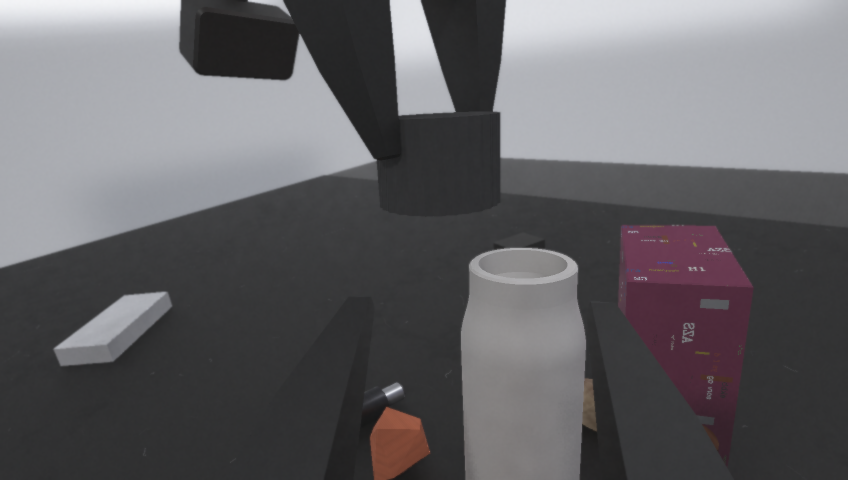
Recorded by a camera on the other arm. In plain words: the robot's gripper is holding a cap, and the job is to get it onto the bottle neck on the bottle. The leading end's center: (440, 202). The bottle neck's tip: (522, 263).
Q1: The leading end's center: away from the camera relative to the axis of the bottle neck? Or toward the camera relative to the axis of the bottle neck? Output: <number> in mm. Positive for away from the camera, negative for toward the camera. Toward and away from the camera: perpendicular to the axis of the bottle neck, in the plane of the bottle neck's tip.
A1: 8.8

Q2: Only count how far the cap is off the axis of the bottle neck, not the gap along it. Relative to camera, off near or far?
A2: Far
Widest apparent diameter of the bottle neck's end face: 104 px
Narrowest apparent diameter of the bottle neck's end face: 33 px
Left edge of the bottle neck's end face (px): (471, 263)
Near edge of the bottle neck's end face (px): (527, 281)
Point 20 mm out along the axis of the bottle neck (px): (522, 206)
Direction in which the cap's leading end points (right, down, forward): [0.05, 0.96, 0.29]
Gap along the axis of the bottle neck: 20.7 mm
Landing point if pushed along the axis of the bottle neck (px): (442, 256)
